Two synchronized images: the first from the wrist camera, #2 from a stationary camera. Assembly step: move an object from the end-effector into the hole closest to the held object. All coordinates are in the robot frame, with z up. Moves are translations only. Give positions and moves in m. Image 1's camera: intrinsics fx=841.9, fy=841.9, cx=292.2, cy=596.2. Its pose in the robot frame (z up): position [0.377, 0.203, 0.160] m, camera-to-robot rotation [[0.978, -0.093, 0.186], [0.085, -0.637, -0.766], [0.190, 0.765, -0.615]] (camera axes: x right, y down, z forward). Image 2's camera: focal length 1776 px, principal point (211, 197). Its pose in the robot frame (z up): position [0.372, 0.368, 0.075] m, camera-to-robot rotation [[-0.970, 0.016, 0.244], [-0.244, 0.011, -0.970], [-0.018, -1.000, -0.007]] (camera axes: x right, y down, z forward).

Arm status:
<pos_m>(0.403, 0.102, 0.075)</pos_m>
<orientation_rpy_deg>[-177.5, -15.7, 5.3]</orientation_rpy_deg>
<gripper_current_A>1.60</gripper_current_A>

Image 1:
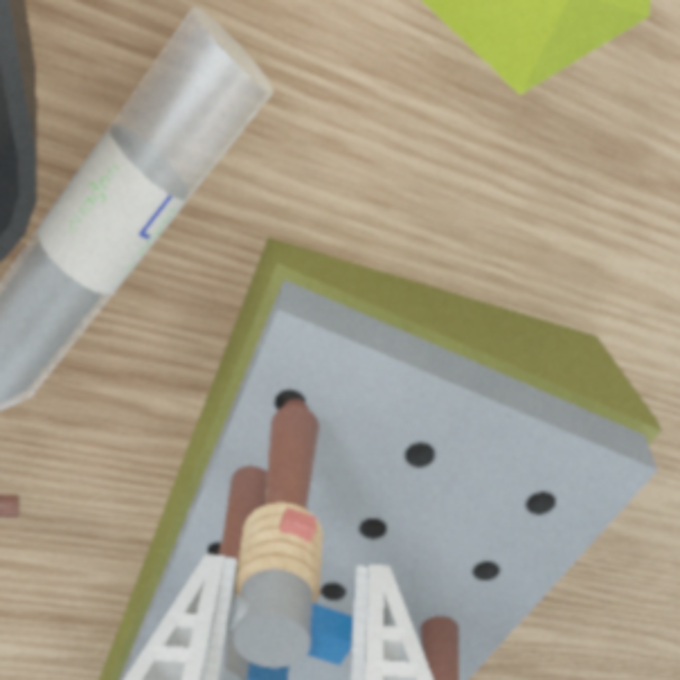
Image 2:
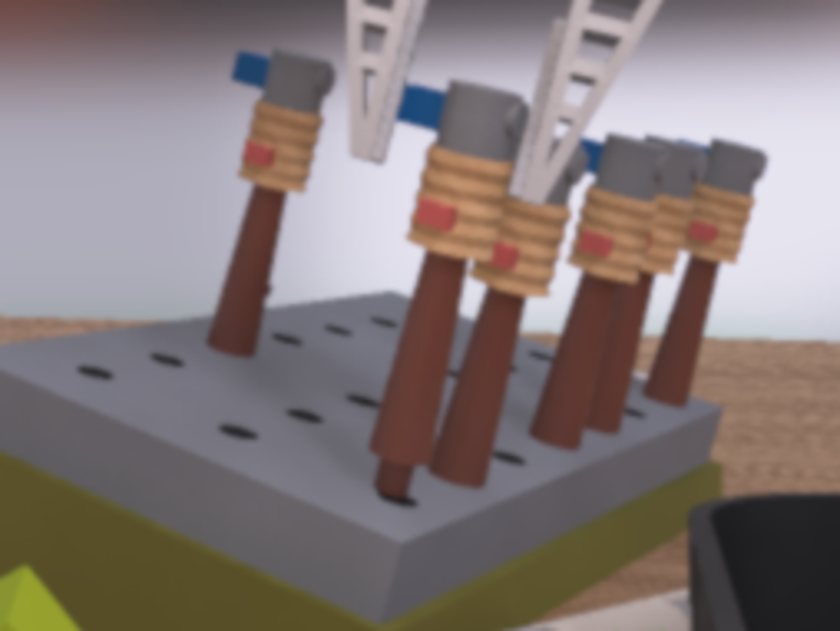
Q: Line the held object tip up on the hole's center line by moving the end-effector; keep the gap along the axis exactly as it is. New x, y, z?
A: (0.402, 0.103, 0.074)
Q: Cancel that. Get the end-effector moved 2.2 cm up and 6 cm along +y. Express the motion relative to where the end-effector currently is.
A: (0.000, 0.060, 0.022)
